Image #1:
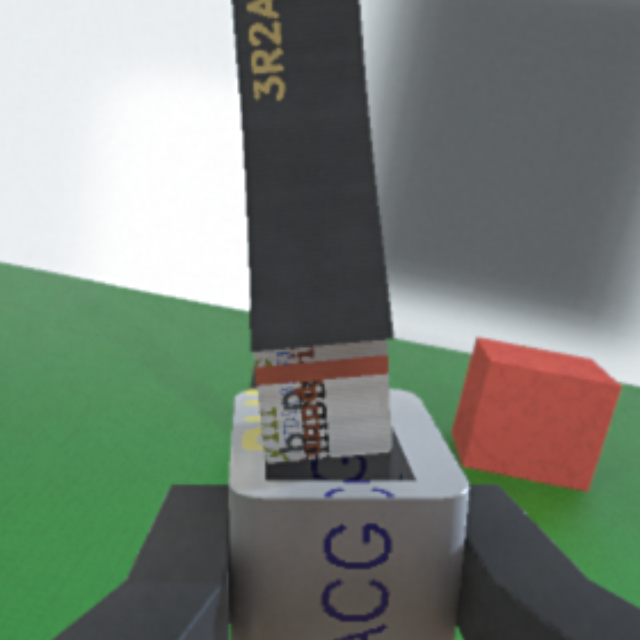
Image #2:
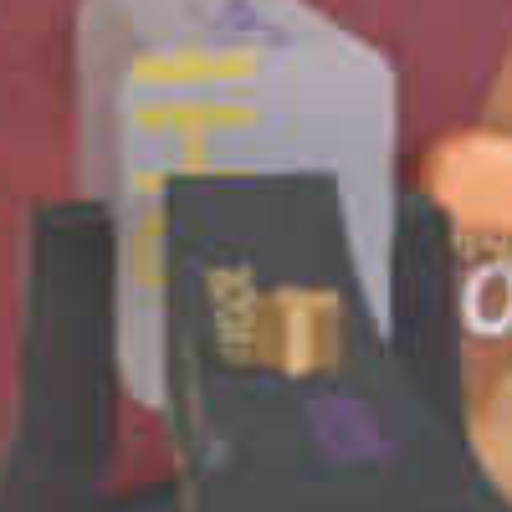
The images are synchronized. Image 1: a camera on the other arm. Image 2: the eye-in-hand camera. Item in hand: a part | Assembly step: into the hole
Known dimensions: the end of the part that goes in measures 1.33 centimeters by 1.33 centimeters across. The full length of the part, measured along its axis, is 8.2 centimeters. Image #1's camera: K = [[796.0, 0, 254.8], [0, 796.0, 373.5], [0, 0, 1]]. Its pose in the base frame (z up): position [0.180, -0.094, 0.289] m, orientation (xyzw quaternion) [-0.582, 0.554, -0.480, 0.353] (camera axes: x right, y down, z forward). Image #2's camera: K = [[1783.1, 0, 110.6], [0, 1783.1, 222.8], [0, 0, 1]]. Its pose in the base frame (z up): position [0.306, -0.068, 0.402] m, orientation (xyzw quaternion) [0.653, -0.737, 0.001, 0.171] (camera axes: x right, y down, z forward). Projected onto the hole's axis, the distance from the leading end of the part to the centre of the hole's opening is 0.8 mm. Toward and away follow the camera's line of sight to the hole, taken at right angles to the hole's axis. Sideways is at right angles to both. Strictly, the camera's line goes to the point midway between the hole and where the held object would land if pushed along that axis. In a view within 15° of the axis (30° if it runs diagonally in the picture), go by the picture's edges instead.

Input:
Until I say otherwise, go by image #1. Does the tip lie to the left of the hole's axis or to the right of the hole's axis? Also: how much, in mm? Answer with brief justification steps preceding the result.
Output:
Tip at [323, 435], hole at [334, 451]
Gap along the axis ≈ 0.8 mm
Pushed straight in, it lands at [323, 441]
Its miss has a component of 11.4 px to the left
Scale that way ≈ 9.03 px/mm
Offset = 11.4 / 9.03 = 1.3 mm
So: 1.3 mm left

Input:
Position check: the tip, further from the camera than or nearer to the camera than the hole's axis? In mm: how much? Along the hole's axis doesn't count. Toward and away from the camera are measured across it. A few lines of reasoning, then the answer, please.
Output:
Image #1: tip at [323, 435], hole at [334, 451]
Image #2: tip at [238, 259], hole at [248, 286]
Let g be the gap along the axis, d the offset away from image #1's camera, and s the offset to the right in image #1
s ≈ -1.3 mm
In image #1 it looks 1.8 mm out along the axis: 0.92 g + 0.4 d = 1.8
In image #2 it looks -2.5 mm out along the axis: 0.32 g - 0.78 d + 0.54 s = -2.5
Solving: g = 0.8 mm, d = 2.6 mm
So: 2.6 mm further

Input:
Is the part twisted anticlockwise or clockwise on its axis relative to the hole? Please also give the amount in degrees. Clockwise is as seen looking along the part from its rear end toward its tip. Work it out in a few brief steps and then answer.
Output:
Across its tip, its midline runs from [267, 440] to [379, 430]
Matched to the hole, that would run from [267, 440] to [379, 430]
So it's rolled about 0°
So: 0°

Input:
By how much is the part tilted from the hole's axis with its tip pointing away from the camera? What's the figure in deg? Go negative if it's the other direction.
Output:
0

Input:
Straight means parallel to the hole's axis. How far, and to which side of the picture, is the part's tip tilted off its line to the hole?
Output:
6° to the right
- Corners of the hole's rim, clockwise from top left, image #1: [264, 425], [392, 425], [417, 481], [265, 481]
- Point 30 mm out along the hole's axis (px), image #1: [343, 169]
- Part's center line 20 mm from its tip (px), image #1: [309, 258]
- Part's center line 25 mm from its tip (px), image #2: [259, 345]
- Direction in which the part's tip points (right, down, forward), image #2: [0.01, -0.24, 0.97]
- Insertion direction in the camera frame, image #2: [-0.09, -0.24, 0.97]
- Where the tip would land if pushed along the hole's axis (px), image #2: [237, 257]

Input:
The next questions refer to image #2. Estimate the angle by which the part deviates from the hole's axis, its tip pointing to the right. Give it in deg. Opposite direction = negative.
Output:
+4

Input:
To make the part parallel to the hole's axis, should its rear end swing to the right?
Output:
Yes
